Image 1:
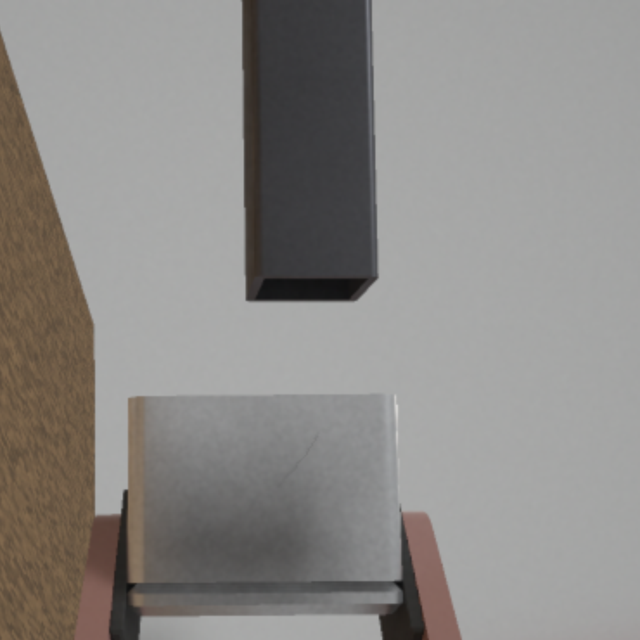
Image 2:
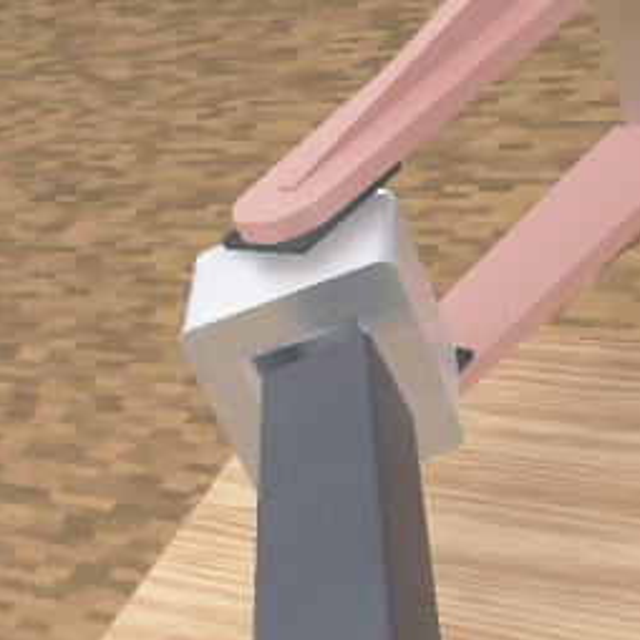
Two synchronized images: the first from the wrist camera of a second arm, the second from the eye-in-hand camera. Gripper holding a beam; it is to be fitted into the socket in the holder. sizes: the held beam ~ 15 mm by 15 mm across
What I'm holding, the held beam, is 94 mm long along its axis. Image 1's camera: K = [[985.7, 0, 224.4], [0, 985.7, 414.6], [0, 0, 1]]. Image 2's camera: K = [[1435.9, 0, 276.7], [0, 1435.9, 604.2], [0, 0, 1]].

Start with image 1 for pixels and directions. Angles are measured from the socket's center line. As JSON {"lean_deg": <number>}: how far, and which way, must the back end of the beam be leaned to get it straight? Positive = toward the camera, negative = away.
{"lean_deg": -2}

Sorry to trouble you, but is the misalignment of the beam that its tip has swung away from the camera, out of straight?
Yes

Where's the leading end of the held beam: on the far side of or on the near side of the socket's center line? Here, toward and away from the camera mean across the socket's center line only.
near side

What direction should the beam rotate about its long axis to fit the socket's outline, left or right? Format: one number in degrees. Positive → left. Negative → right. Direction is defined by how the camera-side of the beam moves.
4

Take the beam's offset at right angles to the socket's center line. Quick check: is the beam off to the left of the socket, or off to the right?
It's off to the right.

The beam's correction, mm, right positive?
-6.7 mm

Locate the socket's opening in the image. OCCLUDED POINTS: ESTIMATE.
(258, 413)

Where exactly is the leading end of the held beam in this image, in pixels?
(308, 289)

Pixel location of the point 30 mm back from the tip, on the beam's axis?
(304, 61)

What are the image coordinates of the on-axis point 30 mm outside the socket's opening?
(255, 190)

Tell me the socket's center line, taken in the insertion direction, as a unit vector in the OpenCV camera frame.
[0.01, 0.99, -0.13]

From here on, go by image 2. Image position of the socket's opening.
(324, 391)

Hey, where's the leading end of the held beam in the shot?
(338, 401)

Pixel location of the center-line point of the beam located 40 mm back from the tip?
(347, 599)

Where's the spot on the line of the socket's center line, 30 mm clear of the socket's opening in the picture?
(319, 521)

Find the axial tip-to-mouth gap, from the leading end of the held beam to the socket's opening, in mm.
15.0 mm

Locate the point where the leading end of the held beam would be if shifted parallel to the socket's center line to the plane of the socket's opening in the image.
(340, 341)

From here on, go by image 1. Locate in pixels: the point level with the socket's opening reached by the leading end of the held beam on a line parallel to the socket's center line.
(311, 407)
